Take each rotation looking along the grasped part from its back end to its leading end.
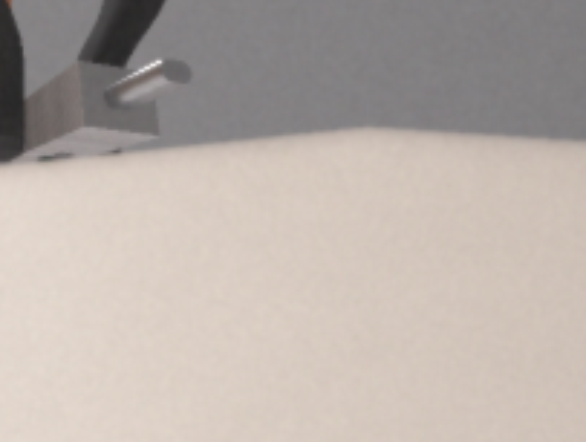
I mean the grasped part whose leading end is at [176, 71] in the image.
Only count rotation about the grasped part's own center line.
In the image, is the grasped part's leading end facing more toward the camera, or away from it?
toward

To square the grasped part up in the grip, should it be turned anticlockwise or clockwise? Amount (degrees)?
6° anticlockwise
